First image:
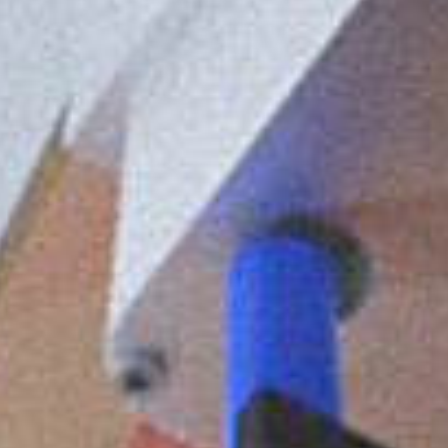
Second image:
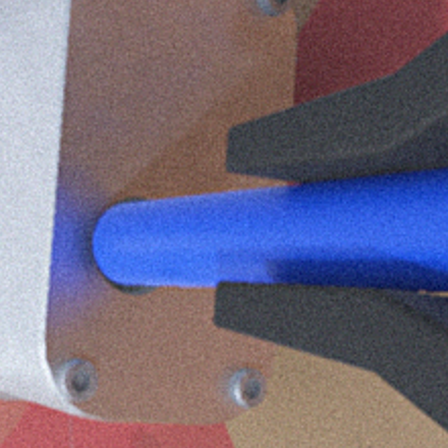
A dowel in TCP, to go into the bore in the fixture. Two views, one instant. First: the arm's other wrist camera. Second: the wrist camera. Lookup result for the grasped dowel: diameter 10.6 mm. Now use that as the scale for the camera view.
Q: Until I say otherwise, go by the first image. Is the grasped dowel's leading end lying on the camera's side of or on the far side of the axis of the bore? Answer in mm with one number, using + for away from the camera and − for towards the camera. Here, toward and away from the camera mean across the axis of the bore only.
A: -2
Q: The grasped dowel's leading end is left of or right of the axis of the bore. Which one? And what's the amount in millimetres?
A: left, 3 mm
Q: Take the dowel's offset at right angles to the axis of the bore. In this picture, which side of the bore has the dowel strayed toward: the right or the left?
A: It has strayed toward the left.
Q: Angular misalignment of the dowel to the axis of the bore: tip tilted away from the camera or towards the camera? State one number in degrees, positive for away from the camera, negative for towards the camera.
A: 0.2
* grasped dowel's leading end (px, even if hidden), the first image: (278, 278)
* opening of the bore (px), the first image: (305, 277)
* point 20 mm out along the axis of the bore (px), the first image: (310, 414)
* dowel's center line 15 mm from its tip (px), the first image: (283, 379)
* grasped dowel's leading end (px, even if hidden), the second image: (125, 243)
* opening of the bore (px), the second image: (136, 246)
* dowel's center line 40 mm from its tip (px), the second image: (356, 234)
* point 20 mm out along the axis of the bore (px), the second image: (229, 244)
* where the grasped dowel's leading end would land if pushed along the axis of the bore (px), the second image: (116, 244)
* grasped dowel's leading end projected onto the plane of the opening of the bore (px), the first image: (278, 263)
